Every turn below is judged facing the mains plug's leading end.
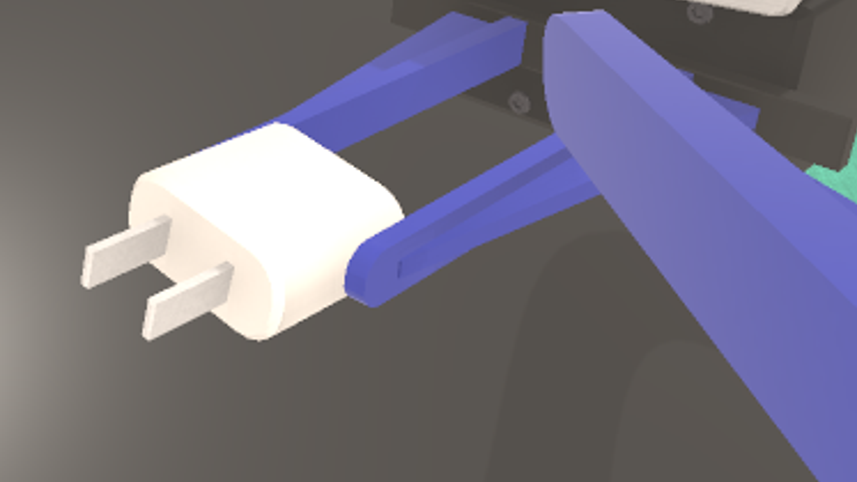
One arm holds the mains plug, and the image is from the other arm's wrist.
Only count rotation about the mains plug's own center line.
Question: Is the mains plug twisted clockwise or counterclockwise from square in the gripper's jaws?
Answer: clockwise
